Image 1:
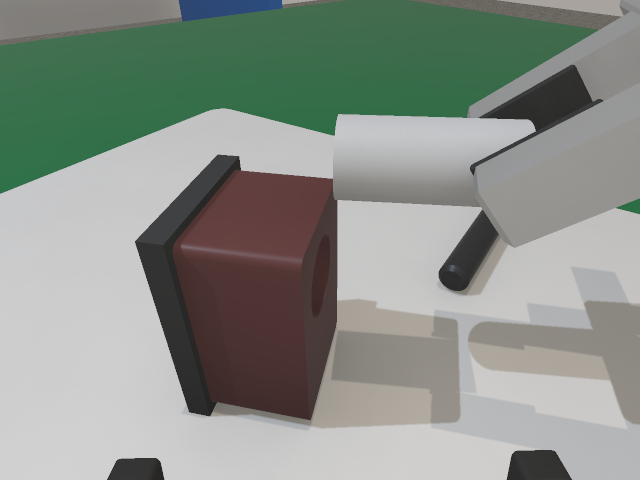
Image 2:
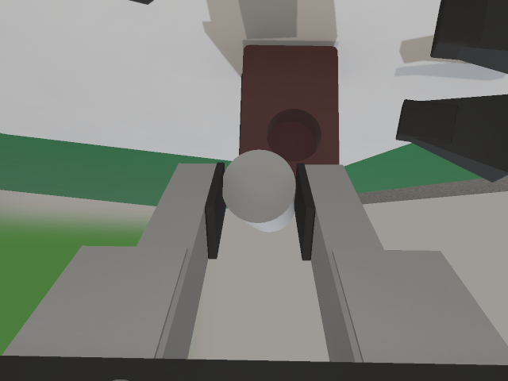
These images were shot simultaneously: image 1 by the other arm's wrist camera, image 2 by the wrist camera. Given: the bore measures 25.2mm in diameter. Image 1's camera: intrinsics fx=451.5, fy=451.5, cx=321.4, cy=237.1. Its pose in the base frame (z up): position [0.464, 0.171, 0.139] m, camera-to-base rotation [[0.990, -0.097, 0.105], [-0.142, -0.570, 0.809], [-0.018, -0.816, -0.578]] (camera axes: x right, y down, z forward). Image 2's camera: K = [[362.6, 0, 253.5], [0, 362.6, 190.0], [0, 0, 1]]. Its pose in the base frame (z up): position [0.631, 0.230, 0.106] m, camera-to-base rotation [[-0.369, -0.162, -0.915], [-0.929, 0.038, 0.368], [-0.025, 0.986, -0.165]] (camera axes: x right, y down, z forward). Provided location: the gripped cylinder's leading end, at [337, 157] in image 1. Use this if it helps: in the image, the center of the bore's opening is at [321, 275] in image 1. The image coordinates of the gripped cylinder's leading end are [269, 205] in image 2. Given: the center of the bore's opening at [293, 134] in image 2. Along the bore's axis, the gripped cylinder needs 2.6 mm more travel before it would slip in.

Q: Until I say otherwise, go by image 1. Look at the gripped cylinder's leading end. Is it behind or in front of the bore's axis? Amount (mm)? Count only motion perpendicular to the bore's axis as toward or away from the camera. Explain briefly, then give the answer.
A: Image 1: tip at [337, 157], bore at [321, 275]
Image 2: tip at [269, 205], bore at [293, 134]
Let g be the gap along the axis, d the offset away from image 1's camera, and s the offset downward in image 1
s ≈ -33.7 mm
In image 1 it looks 0.1 mm out along the axis: 0.98 g + 0.18 d + 0.02 s = 0.1
In image 2 it looks -1.6 mm across the axis (right is positive): -0.95 d + 0.31 s = -1.6
Solving: g = 2.5 mm, d = -9.3 mm
So: in front, 9.3 mm
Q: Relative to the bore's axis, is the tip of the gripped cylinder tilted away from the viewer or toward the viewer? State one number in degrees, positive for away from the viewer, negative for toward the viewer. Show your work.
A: Tip at [337, 157]
30 mm back along its center line: [450, 162]
If it were straight, that would be at [451, 166]
The difference has a component of 1.5 px away from the viewer
At about 0.63 px/mm, that's 1.5 / 0.63 = 2.4 mm
Its rear end leans asin(2.4 / 30) = 5° that way, so its tip points toward the viewer
So: -5
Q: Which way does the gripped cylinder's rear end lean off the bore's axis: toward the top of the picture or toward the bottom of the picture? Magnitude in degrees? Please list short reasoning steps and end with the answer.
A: Tip at [337, 157]
30 mm back along its center line: [450, 162]
If it were straight, that would be at [451, 166]
The difference has a component of 5.9 px toward the top of the picture
At about 3.85 px/mm, that's 5.9 / 3.85 = 1.5 mm
Its rear end leans asin(1.5 / 30) = 3° that way, so its tip points toward the bottom of the picture
So: up, 3°
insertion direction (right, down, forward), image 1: [-0.98, -0.11, 0.19]
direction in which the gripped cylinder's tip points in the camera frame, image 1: [-0.99, -0.06, 0.11]
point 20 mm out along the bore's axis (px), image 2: [298, 118]
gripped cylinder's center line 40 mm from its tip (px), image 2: [260, 190]
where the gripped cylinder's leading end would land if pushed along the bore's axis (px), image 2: [268, 206]
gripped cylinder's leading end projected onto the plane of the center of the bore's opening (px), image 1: [327, 157]
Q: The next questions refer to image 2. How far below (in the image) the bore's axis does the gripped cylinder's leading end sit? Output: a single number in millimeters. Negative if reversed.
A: 33.0
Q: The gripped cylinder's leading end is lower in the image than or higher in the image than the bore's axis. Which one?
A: lower
